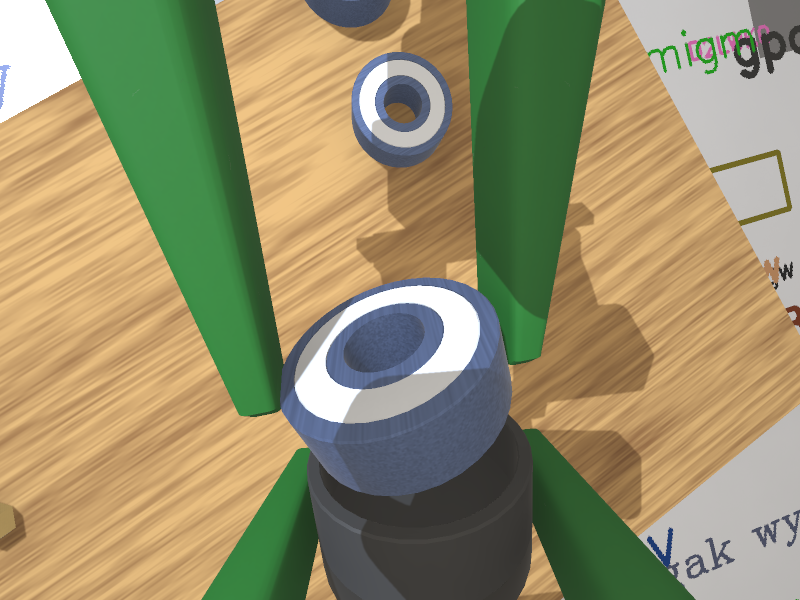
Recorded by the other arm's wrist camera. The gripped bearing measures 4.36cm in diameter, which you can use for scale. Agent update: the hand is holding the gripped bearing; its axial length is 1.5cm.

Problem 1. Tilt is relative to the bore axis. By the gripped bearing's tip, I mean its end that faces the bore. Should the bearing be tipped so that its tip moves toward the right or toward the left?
Its tip should move toward the left.
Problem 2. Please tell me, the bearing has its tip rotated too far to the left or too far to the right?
Too far to the right.
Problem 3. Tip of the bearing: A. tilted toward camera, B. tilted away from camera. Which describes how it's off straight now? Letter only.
B
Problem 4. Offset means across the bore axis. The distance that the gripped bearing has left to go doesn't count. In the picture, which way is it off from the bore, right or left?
left
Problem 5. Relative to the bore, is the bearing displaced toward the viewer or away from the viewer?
Toward the viewer
